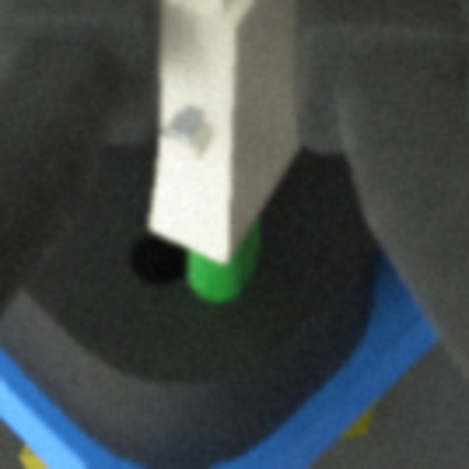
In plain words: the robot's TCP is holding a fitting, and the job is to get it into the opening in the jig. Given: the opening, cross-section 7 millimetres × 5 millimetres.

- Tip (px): (223,267)
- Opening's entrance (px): (170,250)
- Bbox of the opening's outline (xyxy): [131, 217, 208, 283]
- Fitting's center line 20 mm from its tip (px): (229,111)
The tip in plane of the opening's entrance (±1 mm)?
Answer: Yes
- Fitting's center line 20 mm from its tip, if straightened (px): (229,111)
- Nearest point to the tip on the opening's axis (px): (170,249)
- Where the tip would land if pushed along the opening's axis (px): (223,268)
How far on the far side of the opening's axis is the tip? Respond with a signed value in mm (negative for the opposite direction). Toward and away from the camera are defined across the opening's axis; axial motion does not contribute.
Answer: -1.7
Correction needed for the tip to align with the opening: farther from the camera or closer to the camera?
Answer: Farther
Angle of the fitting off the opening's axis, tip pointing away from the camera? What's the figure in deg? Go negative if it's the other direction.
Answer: 0
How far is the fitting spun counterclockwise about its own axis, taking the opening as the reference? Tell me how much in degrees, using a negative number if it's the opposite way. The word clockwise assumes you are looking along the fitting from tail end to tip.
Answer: 17
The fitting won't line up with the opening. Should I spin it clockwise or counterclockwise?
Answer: Spin it 17° clockwise.
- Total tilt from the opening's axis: 0°
